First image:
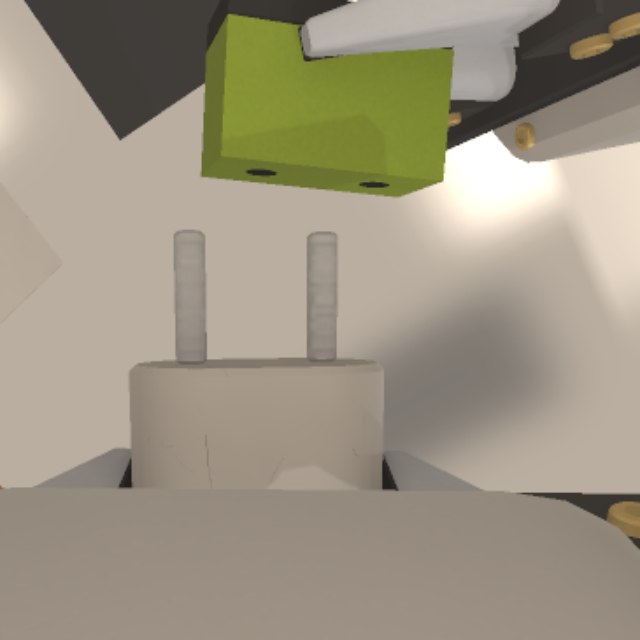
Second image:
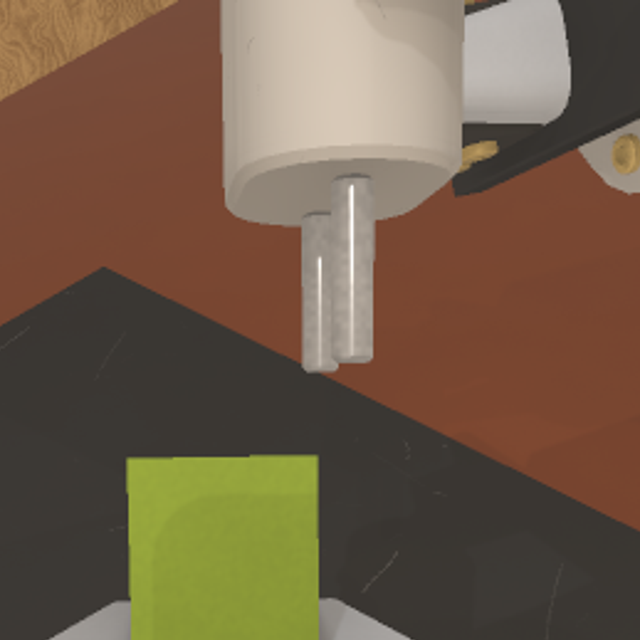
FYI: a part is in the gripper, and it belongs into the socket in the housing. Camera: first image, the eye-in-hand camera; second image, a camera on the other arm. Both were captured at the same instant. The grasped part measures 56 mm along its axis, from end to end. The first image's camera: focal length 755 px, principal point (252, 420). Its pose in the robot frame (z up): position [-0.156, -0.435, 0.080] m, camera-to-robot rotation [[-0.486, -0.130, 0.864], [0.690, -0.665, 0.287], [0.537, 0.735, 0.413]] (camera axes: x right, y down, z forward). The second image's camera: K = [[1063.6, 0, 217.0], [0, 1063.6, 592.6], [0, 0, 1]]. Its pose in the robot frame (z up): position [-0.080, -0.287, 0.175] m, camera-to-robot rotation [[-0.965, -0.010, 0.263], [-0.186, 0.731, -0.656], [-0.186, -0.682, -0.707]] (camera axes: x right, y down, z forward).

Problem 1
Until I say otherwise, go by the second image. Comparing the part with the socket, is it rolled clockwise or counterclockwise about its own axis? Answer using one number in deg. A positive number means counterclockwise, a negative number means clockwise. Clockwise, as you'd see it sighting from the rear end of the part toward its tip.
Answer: 5
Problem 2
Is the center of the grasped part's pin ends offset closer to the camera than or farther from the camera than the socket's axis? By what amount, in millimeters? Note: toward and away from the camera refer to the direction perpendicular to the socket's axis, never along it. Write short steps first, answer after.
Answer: The second image: tip at (335, 367), socket at (222, 462)
The first image: tip at (256, 232), socket at (318, 178)
Let g be the gap along the axis, d the offset away from the second image's camera, and s the offset to the right in the second image
s ≈ 12.1 mm
In the second image it looks 10.4 mm out along the axis: 1.0 g - 0.03 d = 10.4
In the first image it looks -8.2 mm across the axis (right is positive): -0.93 d + 0.37 s = -8.2
Solving: g = 10.8 mm, d = 13.6 mm
Answer: farther, 13.6 mm
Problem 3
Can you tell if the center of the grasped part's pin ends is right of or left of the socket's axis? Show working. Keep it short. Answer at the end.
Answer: Tip at (335, 367), socket at (222, 462)
Gap along the axis ≈ 10.8 mm
Pushed straight in, it lands at (335, 463)
Its miss has a component of 113.1 px right
Scale that way ≈ 9.32 px/mm
Offset = 113.1 / 9.32 = 12.1 mm
Answer: right
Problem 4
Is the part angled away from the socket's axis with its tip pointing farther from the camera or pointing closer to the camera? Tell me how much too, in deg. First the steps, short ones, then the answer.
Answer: Tip at (335, 367)
30 mm back along its center line: (334, 84)
If it were straight, that would be at (333, 90)
The difference has a component of 6.6 px closer to the camera
At about 3.48 px/mm, that's 6.6 / 3.48 = 1.9 mm
Its rear end leans asin(1.9 / 30) = 4° that way, so its tip points farther from the camera
Answer: farther, 4°
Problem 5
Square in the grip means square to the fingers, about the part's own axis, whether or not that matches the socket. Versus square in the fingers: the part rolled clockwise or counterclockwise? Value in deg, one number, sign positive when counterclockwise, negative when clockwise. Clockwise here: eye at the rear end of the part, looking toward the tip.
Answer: -10
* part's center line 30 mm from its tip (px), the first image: (257, 442)
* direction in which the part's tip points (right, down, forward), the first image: [-0.01, -0.99, -0.14]
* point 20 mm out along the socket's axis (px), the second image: (219, 260)
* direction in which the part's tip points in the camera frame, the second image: [0.02, 0.99, 0.16]
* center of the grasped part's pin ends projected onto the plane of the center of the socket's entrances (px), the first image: (261, 152)
